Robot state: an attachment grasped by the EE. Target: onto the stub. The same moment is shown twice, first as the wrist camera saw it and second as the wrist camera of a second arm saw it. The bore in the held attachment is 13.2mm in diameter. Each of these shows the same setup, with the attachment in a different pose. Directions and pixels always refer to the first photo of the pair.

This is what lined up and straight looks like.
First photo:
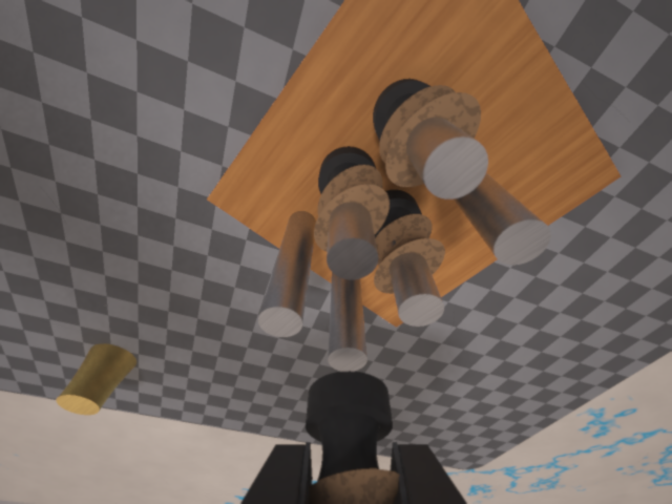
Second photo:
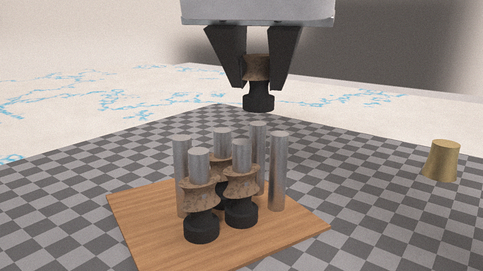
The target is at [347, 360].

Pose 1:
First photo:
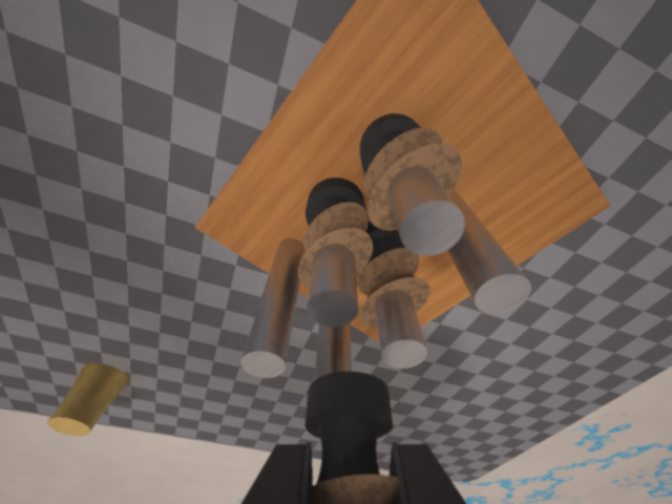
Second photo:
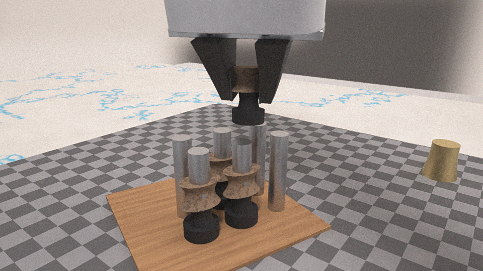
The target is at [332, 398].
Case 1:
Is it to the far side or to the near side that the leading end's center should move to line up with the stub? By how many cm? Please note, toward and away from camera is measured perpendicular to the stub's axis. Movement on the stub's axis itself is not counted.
far side, 1.09 cm

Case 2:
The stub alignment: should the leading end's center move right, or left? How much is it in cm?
left, 0.47 cm

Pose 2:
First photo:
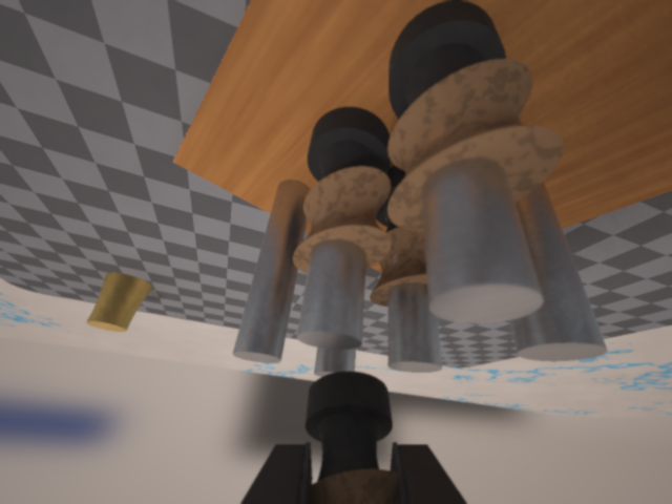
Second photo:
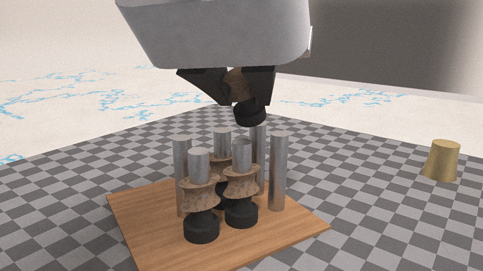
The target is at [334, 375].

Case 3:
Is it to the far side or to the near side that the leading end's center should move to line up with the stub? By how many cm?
far side, 0.29 cm

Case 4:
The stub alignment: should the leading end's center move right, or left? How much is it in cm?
left, 0.47 cm

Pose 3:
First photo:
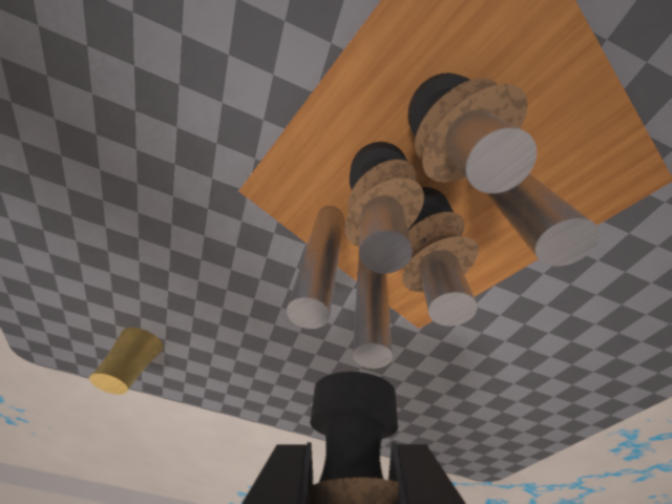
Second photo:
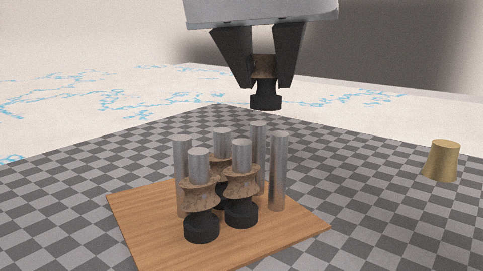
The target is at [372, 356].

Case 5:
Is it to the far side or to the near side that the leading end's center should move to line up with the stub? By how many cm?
near side, 0.01 cm

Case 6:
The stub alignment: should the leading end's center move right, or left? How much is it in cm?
right, 0.52 cm

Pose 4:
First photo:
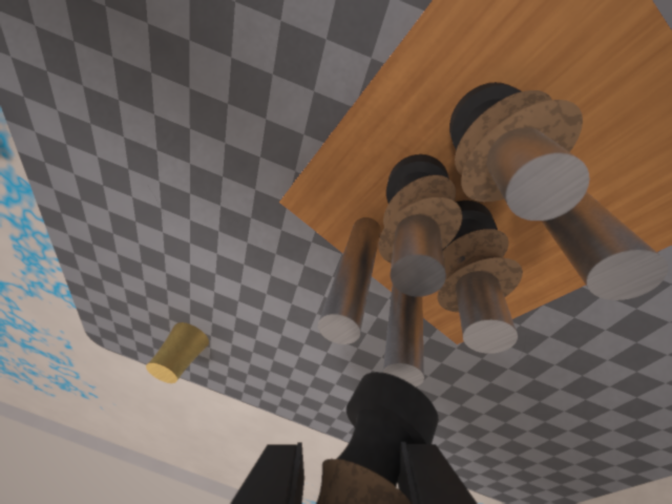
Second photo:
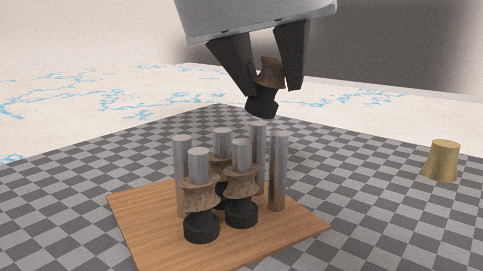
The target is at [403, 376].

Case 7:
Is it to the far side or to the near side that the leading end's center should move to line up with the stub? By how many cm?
far side, 0.19 cm

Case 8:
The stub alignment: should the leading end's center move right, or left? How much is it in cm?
right, 0.13 cm

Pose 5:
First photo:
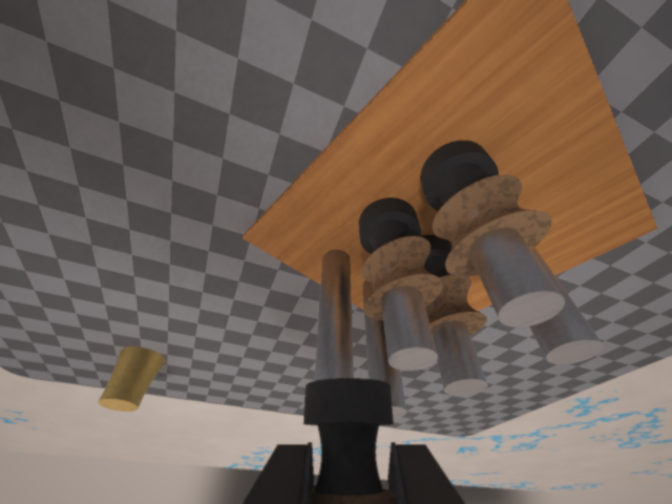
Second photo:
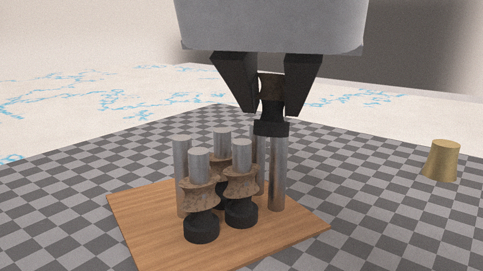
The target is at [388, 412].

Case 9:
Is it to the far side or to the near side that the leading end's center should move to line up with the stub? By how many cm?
far side, 3.19 cm

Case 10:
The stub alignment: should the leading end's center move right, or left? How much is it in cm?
right, 1.20 cm
